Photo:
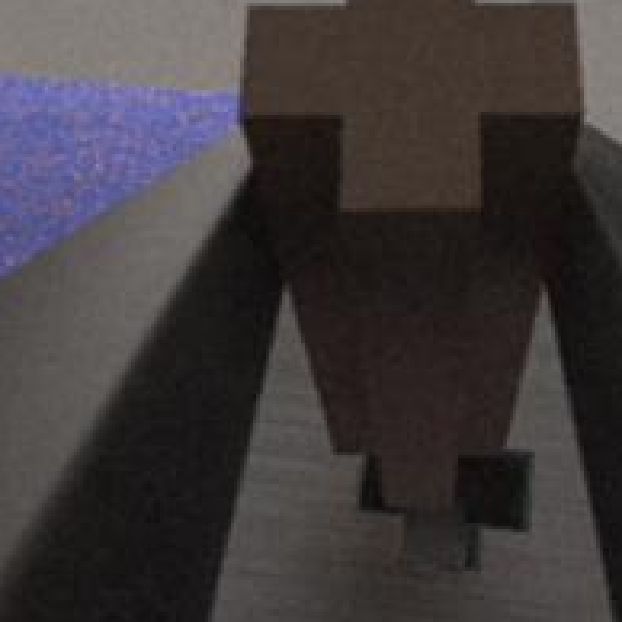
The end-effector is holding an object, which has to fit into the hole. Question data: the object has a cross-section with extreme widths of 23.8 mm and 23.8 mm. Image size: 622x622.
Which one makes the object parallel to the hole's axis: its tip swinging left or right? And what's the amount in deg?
left, 2°
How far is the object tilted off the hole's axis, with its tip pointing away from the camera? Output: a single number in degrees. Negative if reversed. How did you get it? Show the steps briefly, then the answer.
If it were straight, the object would be seen about 24° from end-on
It's seen about 16° from end-on
Its back end leans 24 - 16 = 8° toward the camera, so its tip points away from the camera
Answer: 8
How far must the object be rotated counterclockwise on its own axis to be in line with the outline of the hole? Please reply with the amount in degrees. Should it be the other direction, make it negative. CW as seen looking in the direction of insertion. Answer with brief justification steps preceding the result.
Across its tip, its midline runs from (335, 422) to (502, 422)
Matched to the hole, that would run from (336, 413) to (502, 431)
So it's rolled about 6° counterclockwise
Answer: -6
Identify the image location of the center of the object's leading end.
(419, 422)
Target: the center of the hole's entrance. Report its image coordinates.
(444, 480)
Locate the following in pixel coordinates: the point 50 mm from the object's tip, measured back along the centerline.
(416, 291)
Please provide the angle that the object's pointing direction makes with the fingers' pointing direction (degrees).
47°
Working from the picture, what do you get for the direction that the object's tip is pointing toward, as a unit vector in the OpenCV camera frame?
[0.03, 0.46, 0.89]
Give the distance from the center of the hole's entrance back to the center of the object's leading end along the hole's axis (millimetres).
20.6 mm
